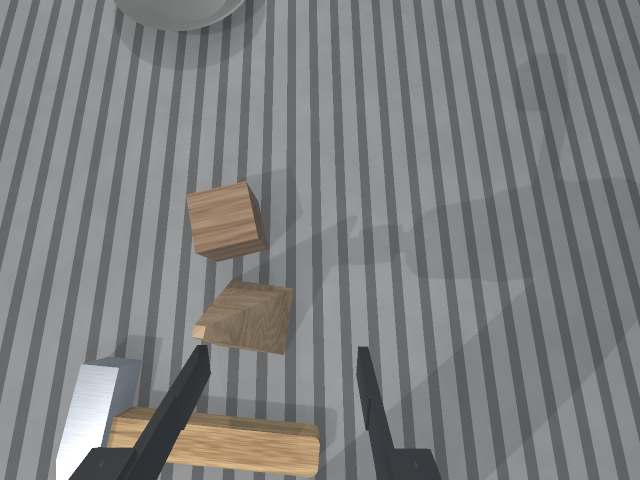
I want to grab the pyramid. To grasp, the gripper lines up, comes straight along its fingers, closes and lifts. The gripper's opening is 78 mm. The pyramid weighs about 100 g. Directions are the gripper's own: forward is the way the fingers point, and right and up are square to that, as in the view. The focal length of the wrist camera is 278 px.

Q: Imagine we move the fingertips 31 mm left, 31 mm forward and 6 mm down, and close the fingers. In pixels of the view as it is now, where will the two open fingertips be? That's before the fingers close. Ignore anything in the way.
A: [180, 331] and [302, 332]

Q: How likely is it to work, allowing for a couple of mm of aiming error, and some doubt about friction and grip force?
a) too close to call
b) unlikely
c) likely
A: c
